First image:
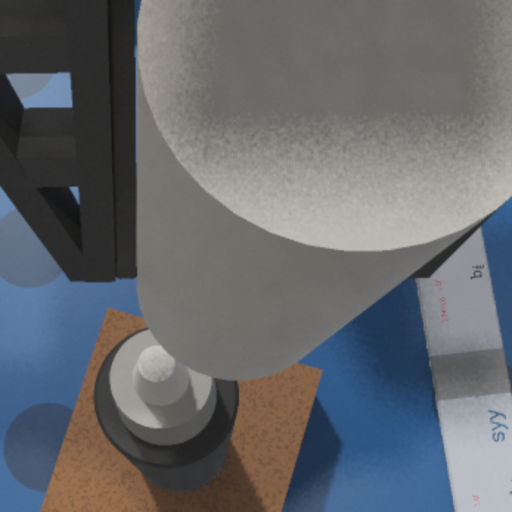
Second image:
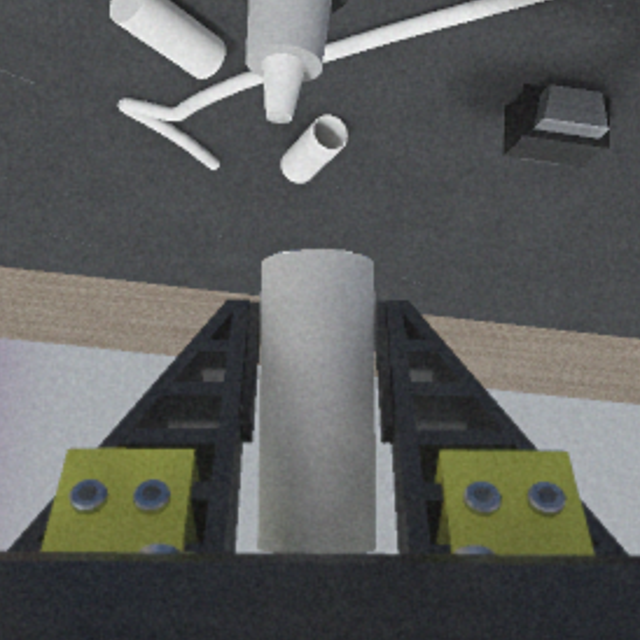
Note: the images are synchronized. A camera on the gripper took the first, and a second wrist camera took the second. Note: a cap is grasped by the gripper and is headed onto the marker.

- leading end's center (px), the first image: (236, 282)
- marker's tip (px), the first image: (156, 363)
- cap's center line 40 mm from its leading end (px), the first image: (322, 108)
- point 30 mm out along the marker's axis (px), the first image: (139, 304)
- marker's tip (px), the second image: (279, 117)
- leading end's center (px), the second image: (317, 262)
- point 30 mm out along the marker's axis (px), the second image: (263, 277)
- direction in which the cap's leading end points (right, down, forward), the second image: [0.00, -0.99, 0.17]
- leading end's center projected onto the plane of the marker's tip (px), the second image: (330, 114)
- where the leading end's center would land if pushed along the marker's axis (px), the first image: (229, 341)
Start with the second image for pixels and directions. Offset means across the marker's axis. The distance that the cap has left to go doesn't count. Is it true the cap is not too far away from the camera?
Yes
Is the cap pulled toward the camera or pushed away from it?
pulled
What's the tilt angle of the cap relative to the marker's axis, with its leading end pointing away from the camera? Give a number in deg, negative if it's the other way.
-3
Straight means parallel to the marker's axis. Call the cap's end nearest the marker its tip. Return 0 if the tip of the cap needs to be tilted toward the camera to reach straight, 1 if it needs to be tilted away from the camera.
1
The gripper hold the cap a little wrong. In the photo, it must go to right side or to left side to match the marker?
Left side
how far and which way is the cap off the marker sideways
9.0 mm right
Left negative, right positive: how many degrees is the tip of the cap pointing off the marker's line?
-5°
